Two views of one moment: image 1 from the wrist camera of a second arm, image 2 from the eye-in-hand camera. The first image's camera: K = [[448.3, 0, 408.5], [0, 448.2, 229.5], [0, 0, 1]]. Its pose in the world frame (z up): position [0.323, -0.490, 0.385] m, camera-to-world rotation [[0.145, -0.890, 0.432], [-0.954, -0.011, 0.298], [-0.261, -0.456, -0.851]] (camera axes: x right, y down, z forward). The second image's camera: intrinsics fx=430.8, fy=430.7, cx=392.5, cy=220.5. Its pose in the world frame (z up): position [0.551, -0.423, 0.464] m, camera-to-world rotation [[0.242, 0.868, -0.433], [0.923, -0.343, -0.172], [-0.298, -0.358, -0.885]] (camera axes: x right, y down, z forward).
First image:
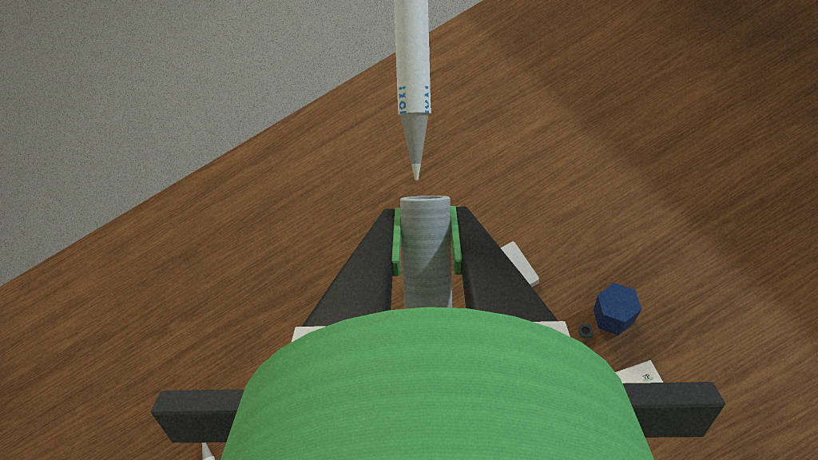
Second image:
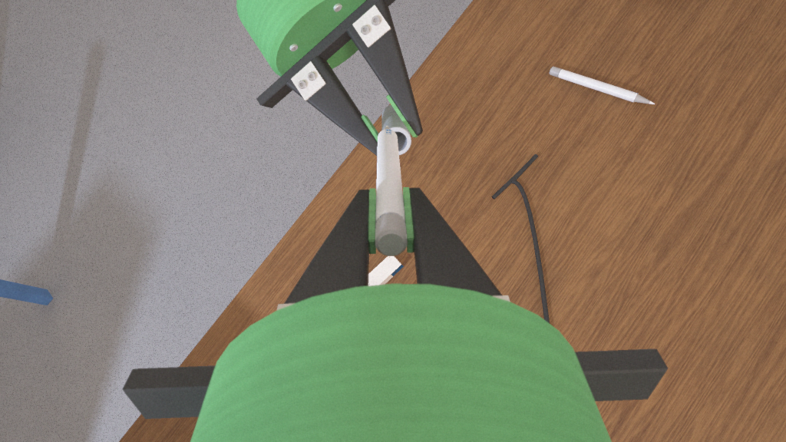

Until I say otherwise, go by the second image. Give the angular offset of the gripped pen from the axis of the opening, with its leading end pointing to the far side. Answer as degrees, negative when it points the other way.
0
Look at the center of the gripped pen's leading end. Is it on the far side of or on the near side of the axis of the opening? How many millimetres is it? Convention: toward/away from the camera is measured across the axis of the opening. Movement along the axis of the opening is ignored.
Near side, 12 mm
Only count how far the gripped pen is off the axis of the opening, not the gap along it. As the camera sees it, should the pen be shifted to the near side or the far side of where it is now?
the far side
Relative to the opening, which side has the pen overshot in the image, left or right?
Left
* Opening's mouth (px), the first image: (424, 197)
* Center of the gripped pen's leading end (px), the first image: (416, 179)
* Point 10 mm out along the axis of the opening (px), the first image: (424, 168)
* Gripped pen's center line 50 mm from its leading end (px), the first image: (411, 14)
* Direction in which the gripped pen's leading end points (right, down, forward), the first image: [0.03, 0.99, 0.14]
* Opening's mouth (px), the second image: (396, 141)
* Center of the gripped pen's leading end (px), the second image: (387, 126)
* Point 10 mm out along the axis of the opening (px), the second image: (397, 147)
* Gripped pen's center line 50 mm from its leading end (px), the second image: (388, 159)
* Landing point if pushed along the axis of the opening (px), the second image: (386, 122)
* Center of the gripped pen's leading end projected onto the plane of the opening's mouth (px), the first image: (417, 200)
